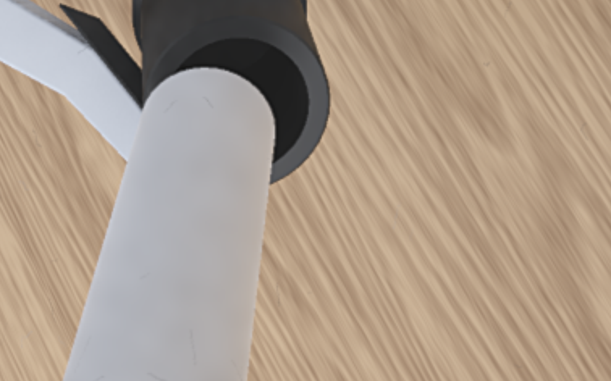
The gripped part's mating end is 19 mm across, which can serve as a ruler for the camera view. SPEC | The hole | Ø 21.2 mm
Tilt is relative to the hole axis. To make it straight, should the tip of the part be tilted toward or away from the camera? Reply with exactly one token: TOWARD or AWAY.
AWAY
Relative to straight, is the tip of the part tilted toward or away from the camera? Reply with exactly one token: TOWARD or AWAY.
TOWARD
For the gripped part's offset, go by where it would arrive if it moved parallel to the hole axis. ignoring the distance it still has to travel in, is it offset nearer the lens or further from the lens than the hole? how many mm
nearer the lens, 1 mm
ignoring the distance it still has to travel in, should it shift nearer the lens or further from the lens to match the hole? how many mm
further from the lens, 1 mm
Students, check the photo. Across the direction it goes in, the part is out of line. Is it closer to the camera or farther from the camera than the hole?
Closer
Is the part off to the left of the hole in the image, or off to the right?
It's off to the left.
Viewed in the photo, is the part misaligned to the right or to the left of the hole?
Left
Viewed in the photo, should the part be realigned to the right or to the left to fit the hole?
Right
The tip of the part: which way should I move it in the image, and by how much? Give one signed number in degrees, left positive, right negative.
9°
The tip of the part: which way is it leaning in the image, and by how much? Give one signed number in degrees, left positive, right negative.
-9°
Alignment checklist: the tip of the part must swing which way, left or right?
left
